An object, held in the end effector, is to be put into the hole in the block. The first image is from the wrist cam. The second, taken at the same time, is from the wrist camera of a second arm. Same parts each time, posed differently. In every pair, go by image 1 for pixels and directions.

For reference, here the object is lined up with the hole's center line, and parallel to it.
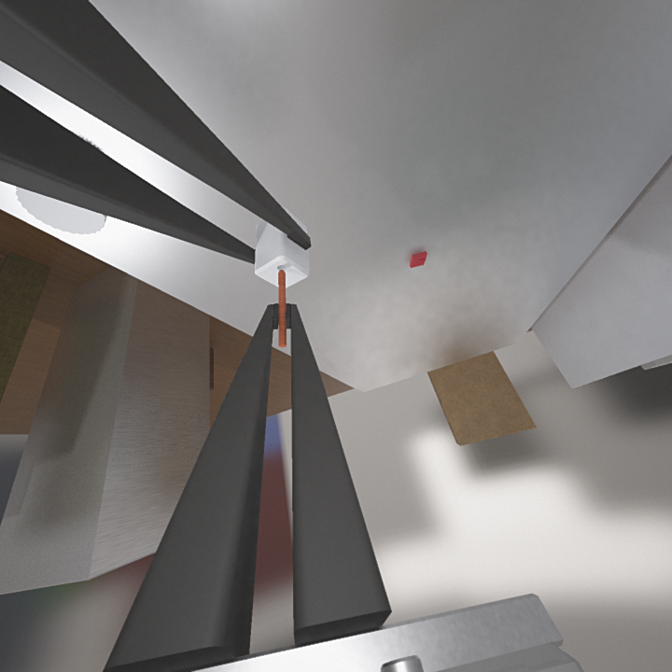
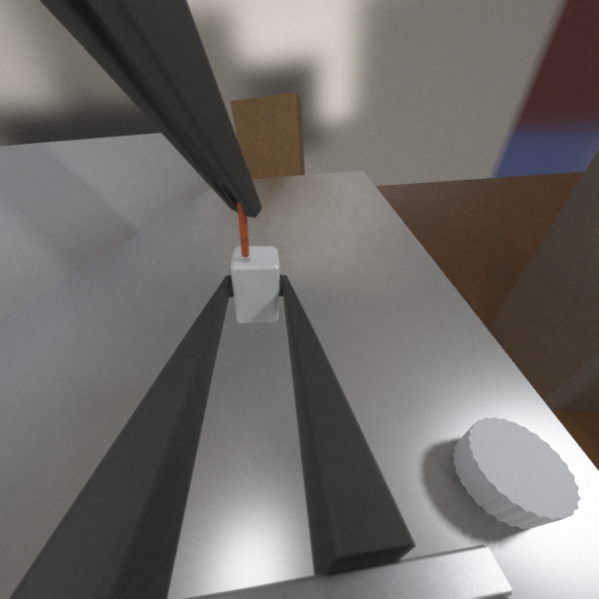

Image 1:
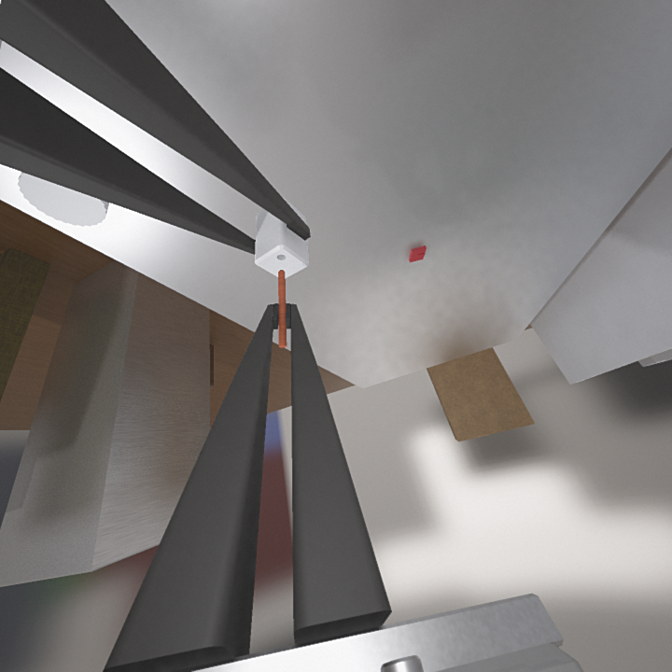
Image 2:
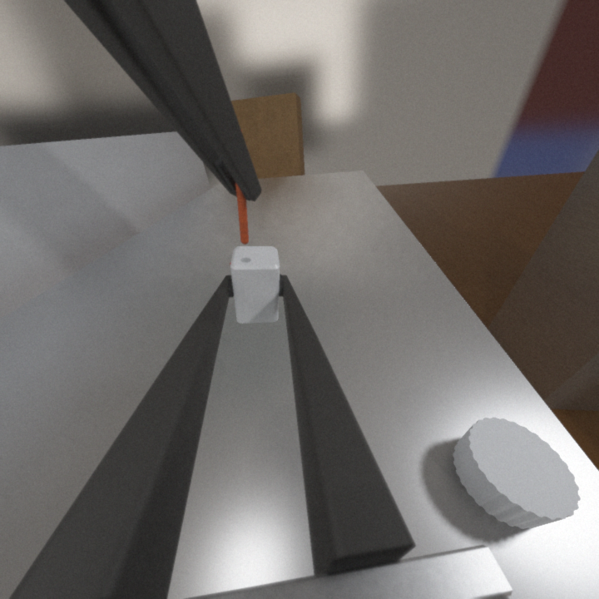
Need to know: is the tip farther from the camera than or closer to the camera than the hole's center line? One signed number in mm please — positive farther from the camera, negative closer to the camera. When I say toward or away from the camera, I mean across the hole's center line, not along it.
0.2
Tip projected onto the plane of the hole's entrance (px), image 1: x=281, y=257
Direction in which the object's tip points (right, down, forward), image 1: [-0.09, -0.92, 0.38]
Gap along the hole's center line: 9.0 mm

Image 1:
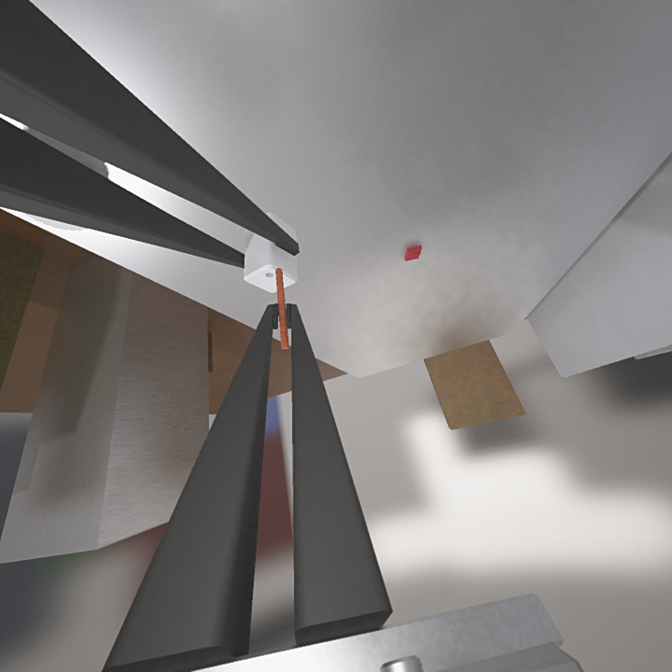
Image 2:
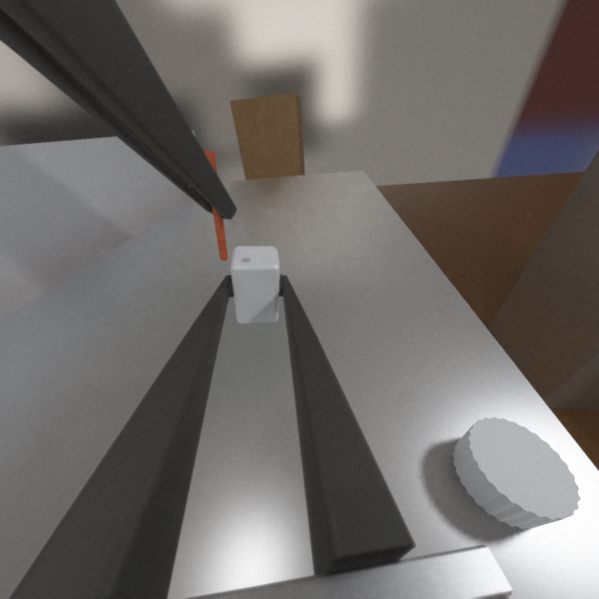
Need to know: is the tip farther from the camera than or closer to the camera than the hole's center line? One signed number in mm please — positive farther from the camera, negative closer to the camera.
-9.7
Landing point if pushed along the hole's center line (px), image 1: x=278, y=266
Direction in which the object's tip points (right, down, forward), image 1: [-0.13, -0.95, 0.27]
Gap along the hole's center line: 1.3 mm

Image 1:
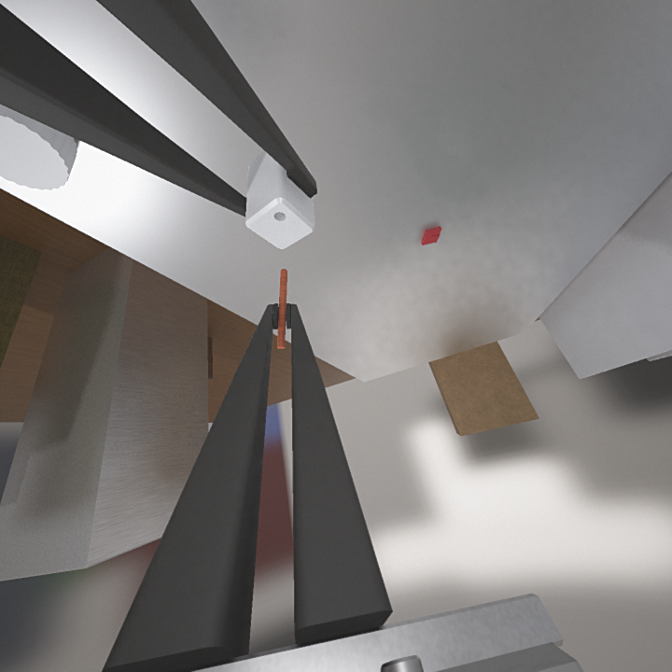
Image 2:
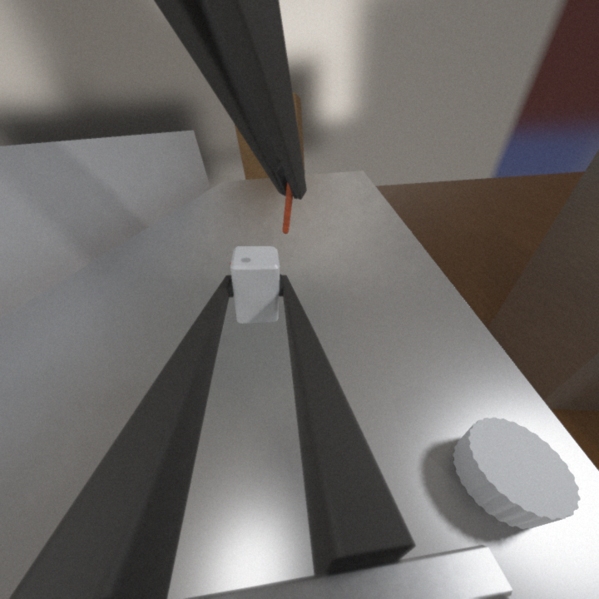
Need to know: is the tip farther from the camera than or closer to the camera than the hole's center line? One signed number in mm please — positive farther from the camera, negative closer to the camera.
34.4
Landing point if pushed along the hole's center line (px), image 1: x=284, y=262
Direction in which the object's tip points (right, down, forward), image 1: [-0.03, -0.95, 0.32]
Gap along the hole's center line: 4.6 mm
